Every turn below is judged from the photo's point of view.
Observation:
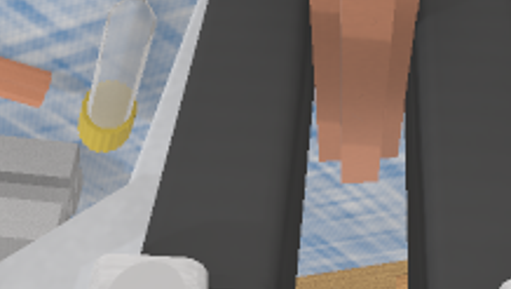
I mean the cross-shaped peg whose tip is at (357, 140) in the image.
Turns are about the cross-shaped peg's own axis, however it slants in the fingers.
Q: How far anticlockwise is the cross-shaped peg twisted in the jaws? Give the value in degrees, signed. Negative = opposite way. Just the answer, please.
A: 6
